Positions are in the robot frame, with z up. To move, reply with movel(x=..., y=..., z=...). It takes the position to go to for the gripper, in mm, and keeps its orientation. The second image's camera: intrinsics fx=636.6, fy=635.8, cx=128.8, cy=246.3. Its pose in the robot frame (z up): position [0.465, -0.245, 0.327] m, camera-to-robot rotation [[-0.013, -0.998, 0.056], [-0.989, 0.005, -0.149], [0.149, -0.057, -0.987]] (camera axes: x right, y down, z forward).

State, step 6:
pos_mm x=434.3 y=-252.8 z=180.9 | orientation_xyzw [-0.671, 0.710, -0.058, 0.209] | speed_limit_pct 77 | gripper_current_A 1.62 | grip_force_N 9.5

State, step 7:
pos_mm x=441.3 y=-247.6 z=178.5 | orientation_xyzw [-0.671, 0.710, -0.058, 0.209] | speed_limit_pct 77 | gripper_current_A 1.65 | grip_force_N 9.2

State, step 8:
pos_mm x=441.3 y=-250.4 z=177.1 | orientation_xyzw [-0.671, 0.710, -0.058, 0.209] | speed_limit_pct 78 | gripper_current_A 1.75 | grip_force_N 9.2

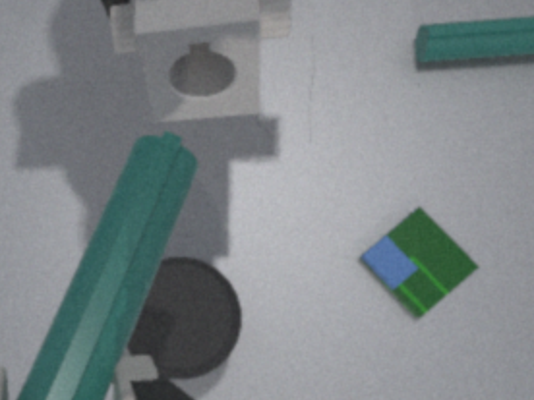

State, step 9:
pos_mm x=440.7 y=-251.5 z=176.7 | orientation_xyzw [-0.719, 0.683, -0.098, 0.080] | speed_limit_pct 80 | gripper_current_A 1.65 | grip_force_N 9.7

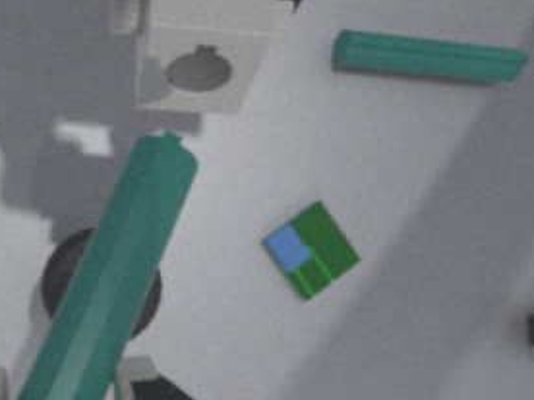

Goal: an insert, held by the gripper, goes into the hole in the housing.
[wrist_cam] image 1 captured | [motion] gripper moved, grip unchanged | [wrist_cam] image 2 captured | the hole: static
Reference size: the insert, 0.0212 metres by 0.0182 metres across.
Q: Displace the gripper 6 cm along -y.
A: movel(x=440.7, y=-311.5, z=176.7)
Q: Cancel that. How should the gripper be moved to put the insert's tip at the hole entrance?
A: movel(x=466.7, y=-263.8, z=165.4)
